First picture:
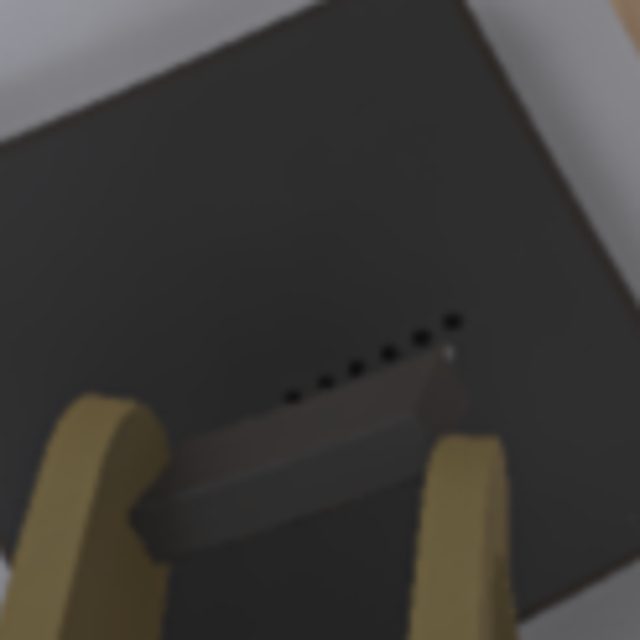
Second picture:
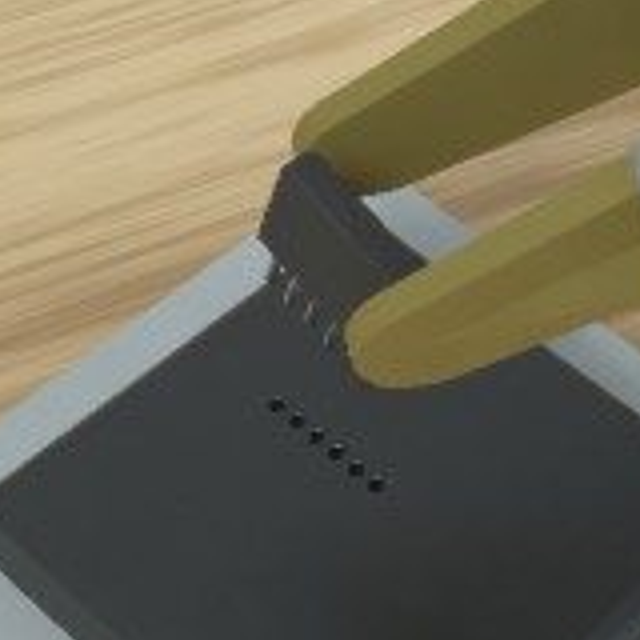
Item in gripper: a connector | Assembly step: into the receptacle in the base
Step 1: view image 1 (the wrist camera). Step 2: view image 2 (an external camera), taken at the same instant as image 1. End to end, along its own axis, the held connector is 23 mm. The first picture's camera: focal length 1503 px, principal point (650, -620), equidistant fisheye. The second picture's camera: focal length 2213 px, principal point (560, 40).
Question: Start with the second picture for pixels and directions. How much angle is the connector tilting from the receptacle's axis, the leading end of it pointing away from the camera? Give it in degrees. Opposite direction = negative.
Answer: +10
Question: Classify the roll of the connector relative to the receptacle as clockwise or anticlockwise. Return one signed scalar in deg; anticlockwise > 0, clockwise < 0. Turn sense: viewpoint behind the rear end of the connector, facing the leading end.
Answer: -2
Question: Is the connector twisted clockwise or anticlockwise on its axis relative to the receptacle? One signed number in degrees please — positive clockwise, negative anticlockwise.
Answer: +2
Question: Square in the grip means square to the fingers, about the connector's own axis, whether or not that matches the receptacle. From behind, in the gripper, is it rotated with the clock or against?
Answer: against
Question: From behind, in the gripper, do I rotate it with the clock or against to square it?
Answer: with
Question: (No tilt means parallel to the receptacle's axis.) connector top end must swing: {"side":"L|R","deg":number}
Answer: {"side":"L","deg":13}
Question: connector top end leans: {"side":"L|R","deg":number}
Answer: {"side":"R","deg":13}
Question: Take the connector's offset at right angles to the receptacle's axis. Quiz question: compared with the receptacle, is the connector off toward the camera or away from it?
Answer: Toward it
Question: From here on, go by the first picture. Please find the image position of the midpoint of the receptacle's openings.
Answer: (374, 362)
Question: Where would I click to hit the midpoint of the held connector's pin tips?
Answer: (345, 389)
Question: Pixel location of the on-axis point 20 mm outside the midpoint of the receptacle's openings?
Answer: (387, 393)
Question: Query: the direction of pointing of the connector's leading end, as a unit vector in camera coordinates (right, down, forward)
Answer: [-0.01, 0.33, 0.95]
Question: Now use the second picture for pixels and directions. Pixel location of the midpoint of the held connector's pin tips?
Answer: (319, 333)
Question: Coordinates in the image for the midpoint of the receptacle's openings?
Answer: (326, 444)
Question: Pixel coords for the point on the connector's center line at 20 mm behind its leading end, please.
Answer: (357, 242)
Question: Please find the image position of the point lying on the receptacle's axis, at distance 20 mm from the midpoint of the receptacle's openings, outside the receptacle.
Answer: (322, 342)
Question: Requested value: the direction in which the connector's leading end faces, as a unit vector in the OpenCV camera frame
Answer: [-0.29, 0.59, 0.75]
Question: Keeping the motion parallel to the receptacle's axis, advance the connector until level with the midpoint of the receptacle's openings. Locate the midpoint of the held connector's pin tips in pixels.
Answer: (324, 470)
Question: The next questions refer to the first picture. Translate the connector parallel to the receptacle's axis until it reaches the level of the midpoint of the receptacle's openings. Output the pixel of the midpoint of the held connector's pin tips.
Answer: (335, 348)
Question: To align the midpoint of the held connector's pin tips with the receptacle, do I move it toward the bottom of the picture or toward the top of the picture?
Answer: Down
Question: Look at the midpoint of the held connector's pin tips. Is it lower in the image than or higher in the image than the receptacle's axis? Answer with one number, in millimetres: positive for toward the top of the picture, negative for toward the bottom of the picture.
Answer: +1
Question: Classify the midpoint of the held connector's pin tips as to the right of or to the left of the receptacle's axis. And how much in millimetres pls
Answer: Left, 4 mm
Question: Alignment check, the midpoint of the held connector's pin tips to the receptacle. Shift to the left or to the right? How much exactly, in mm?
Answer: Right, 4 mm
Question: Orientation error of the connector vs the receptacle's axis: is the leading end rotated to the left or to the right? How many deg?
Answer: Right, 12°
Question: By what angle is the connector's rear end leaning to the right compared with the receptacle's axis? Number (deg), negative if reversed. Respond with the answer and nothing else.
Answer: -12
